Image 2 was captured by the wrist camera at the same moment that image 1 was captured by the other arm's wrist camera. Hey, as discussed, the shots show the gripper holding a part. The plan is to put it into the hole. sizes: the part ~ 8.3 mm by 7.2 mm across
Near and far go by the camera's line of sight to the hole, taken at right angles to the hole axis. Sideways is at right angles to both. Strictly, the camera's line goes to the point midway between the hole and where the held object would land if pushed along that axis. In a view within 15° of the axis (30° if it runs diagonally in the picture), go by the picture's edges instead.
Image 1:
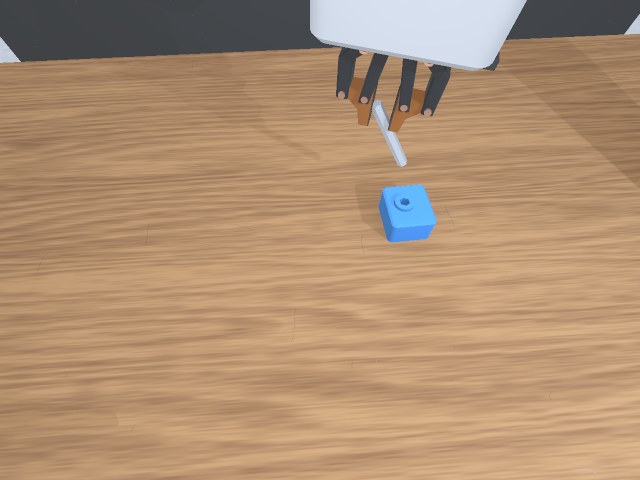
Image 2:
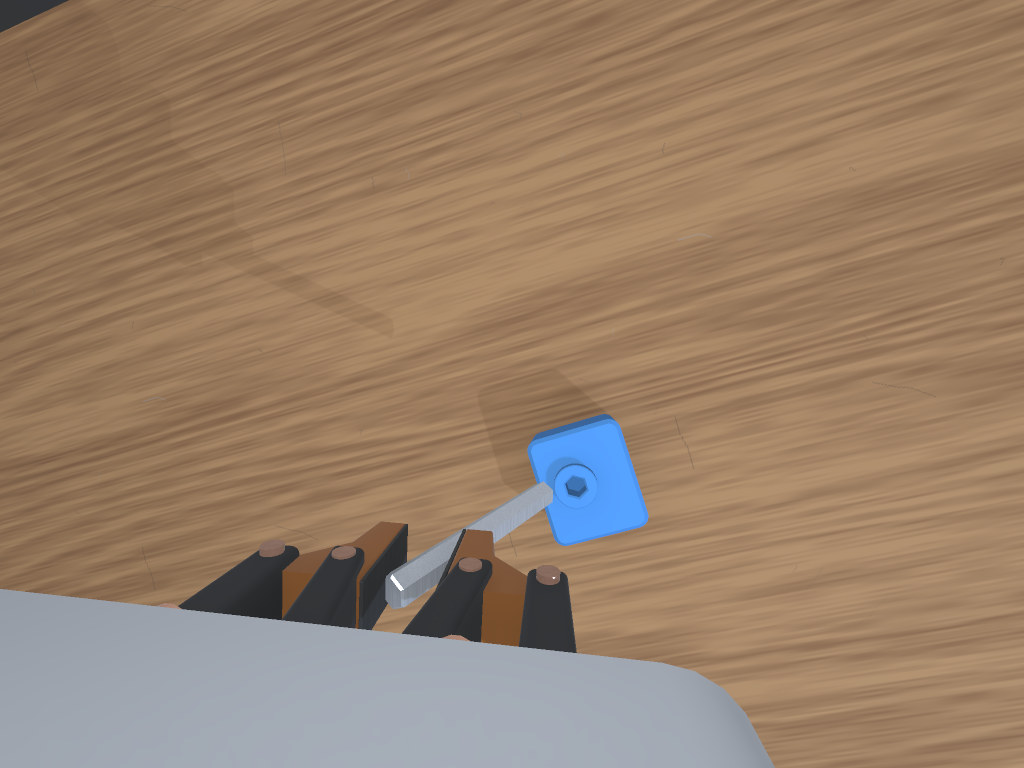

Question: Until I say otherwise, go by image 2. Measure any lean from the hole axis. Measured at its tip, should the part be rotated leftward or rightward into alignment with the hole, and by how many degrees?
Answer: Leftward, 27°
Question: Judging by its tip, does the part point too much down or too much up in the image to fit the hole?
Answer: up
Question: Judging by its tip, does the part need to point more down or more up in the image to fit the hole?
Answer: down
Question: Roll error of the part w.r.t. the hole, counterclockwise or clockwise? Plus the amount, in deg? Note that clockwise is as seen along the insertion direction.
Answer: 21° clockwise
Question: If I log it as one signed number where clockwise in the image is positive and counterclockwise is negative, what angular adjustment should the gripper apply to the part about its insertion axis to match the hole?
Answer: -21°
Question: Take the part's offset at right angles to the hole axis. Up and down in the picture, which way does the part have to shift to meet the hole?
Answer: Down
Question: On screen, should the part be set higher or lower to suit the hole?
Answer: lower
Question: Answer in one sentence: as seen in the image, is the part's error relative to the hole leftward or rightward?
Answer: Its error is leftward.
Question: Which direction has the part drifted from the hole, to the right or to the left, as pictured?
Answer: It has drifted to the left.
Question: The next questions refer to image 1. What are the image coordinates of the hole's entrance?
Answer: (404,201)
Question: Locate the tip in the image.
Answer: (402,163)
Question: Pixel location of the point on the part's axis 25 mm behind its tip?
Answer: (393,142)
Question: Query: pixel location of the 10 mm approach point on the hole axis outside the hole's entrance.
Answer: (407,194)
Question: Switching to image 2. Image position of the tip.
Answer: (544,492)
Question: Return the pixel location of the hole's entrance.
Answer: (575,487)
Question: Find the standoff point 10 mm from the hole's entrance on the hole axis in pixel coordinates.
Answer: (576,493)
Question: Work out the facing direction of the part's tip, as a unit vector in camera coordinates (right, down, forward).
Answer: [0.59, -0.13, 0.80]
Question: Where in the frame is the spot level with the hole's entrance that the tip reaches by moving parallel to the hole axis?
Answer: (549,468)
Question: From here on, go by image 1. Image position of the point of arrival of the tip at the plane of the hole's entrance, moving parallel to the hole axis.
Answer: (393,193)
